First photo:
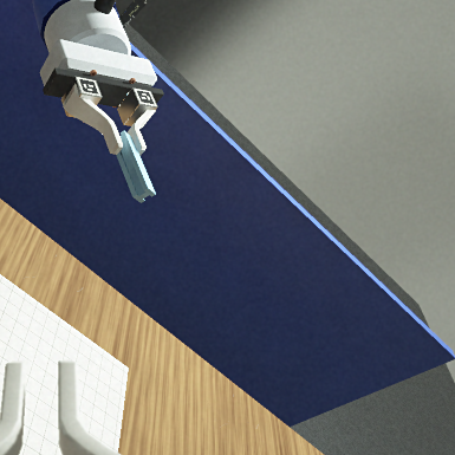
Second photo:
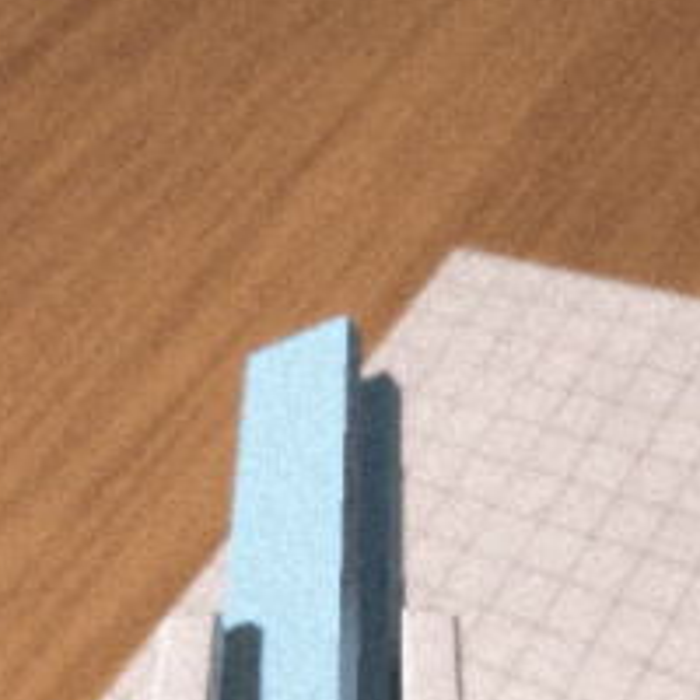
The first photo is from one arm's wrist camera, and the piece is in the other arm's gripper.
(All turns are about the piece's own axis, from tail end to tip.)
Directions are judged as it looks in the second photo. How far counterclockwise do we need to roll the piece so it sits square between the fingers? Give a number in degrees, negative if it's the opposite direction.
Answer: -29

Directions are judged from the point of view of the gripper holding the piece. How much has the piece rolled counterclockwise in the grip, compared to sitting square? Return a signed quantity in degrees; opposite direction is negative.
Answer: 29

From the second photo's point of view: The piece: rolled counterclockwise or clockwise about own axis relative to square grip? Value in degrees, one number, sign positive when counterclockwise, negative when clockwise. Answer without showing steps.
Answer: 29

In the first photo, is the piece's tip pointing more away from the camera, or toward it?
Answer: Toward

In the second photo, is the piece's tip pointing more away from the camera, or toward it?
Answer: Away

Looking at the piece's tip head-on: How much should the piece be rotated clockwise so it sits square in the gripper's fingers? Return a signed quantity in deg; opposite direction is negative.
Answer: -29
